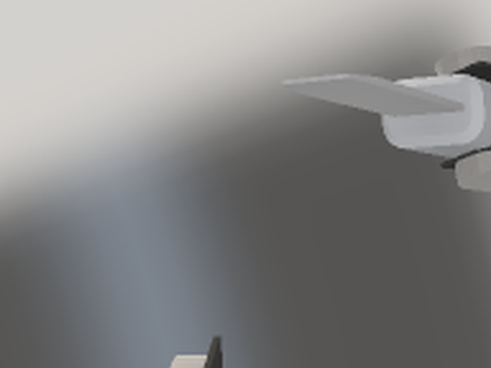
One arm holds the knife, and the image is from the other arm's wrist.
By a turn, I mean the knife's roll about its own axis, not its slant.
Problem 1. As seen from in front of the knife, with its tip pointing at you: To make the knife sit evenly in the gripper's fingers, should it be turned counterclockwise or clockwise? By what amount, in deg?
11.4° counterclockwise
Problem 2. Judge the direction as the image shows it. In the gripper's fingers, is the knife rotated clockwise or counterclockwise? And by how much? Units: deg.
11.4° clockwise
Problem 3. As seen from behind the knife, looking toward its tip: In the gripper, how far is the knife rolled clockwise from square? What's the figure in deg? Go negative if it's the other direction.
-11.4
